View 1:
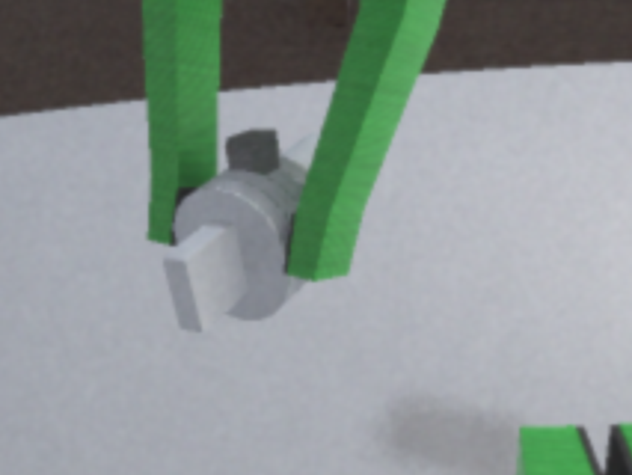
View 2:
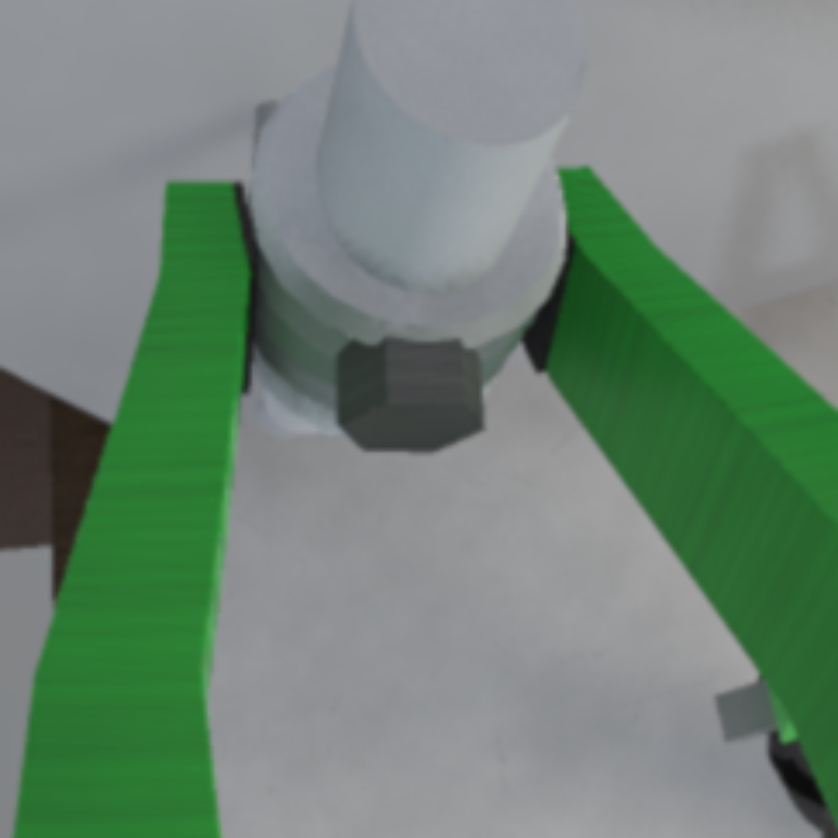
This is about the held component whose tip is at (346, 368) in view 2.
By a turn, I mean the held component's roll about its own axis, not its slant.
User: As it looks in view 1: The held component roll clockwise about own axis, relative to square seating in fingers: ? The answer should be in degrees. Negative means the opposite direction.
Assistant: -7
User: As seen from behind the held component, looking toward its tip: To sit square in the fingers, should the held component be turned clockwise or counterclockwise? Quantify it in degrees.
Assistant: 7° counterclockwise
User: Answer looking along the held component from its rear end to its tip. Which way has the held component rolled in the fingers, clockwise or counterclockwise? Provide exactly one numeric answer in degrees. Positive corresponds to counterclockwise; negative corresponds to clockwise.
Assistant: -7
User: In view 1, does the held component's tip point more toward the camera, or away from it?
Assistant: Toward
